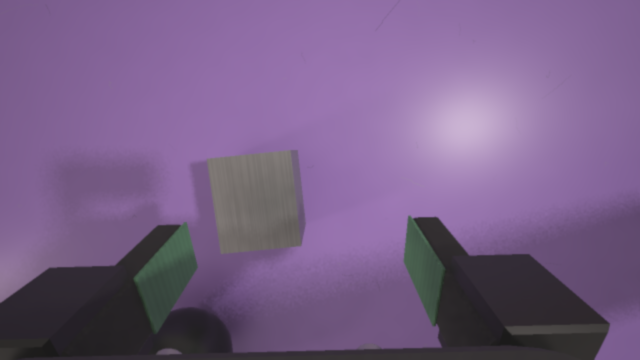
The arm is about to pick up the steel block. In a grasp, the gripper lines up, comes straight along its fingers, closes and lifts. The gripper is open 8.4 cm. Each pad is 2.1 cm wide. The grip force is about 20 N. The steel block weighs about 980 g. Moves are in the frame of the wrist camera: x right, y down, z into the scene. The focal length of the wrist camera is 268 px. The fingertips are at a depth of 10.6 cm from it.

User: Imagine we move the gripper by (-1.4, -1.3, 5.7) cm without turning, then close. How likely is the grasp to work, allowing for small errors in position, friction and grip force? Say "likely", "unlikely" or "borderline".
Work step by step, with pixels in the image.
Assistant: Open fingertips: (213, 201) and (351, 197)
Their height above the table: 3.8 cm
Way in: clear.
The fingers overlap it by 1.3 cm from their tips.
Width at the pads: 4.7 cm
Once gripped, the pads press on it head-on.
Weight: about 980 g
Center of mass: (263, 196)
The pads can hold that.
Answer: likely

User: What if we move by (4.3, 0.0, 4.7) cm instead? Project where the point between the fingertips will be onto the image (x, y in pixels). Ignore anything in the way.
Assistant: (380, 223)

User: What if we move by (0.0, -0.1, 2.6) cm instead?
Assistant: (303, 228)

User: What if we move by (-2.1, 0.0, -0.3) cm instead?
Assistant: (243, 244)

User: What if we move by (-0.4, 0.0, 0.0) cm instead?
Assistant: (288, 242)

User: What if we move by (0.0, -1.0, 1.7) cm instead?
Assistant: (301, 212)

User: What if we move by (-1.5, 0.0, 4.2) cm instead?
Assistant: (277, 224)

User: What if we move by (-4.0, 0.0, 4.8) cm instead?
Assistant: (235, 222)
